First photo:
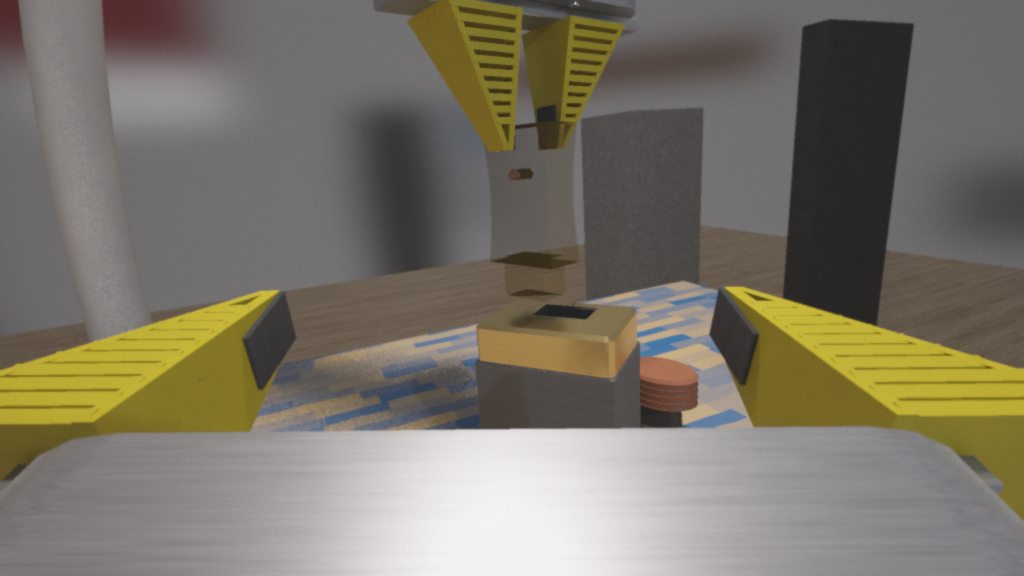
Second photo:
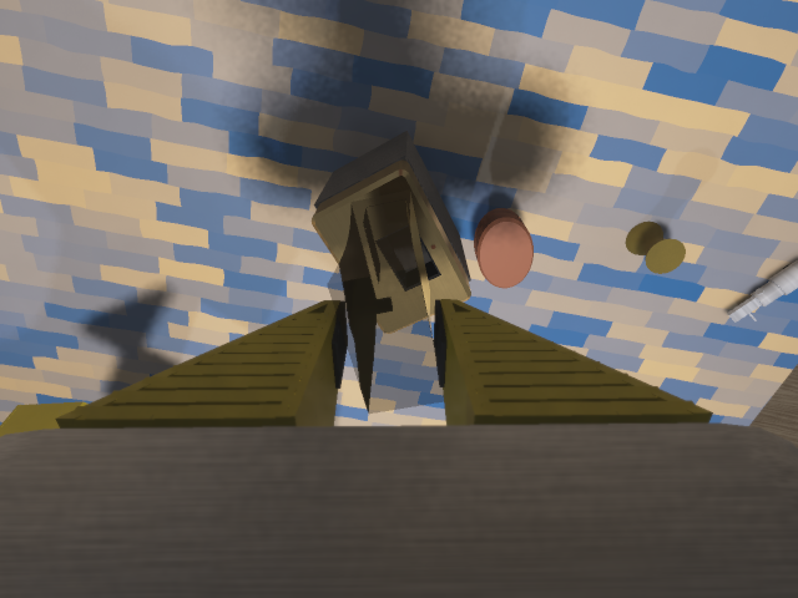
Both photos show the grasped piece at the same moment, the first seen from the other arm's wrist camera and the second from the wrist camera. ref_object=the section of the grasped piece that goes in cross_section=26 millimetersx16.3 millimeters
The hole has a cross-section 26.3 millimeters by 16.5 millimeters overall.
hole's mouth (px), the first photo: (565, 311)
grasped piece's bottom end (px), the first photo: (535, 294)
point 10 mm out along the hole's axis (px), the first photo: (564, 292)
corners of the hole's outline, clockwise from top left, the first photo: (534, 314), (547, 304), (595, 308), (585, 318)
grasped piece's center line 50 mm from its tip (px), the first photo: (530, 196)
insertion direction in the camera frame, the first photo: [0.07, 0.96, 0.26]
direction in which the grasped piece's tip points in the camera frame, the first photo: [0.05, 0.97, 0.23]
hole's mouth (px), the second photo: (408, 258)
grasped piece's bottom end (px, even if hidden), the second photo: (392, 232)
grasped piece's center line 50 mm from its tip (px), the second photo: (391, 287)
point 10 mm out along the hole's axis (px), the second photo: (408, 268)
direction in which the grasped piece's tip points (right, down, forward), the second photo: [-0.01, -0.48, 0.88]
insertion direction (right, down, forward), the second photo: [0.02, -0.49, 0.87]
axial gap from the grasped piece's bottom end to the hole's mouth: 7 mm
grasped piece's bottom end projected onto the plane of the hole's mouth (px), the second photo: (393, 225)
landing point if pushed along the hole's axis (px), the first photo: (535, 308)
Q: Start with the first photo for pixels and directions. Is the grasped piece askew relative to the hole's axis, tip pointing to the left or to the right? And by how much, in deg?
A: left, 1°
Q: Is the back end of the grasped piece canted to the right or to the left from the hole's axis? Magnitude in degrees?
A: right, 1°
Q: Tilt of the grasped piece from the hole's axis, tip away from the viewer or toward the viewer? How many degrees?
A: toward, 2°
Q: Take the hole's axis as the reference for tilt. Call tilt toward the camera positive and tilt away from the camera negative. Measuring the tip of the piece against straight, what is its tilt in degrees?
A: +2°
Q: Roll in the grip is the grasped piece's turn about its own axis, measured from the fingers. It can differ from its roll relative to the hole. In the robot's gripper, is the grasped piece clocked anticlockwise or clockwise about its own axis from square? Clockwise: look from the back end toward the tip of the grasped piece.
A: anticlockwise
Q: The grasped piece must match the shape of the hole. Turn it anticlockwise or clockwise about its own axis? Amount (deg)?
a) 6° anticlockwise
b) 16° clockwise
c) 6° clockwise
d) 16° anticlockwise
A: d
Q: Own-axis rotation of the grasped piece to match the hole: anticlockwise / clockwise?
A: anticlockwise
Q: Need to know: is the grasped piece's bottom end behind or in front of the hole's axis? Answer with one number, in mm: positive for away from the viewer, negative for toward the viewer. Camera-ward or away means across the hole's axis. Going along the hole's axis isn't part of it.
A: +8
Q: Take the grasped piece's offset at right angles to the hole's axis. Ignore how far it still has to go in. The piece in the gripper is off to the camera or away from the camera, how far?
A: Away from the camera, 8 mm.
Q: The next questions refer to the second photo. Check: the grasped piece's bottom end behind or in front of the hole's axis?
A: in front
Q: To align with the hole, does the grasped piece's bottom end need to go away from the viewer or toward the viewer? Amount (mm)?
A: away, 15 mm
